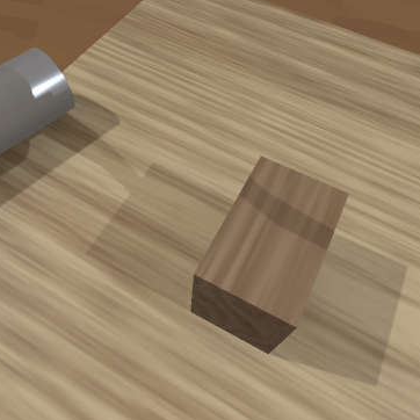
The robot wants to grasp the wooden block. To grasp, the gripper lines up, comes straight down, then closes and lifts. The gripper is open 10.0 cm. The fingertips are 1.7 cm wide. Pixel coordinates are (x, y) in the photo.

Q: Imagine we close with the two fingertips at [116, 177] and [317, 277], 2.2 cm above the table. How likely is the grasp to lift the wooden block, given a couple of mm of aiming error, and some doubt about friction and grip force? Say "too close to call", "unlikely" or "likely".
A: likely
